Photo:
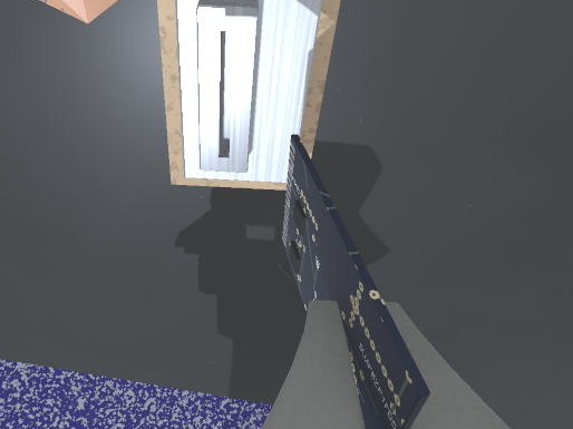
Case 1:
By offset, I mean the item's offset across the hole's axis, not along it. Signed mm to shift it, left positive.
16.5 mm

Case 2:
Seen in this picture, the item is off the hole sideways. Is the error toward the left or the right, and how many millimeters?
Toward the right, 16.5 mm

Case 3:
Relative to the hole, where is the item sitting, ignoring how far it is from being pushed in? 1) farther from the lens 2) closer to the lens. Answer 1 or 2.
1

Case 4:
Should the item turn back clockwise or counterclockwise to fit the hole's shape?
clockwise

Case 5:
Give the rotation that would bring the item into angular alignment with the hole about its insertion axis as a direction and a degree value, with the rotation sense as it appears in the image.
clockwise 2 deg

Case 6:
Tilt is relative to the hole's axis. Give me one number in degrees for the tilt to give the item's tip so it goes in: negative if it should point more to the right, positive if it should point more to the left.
-12°
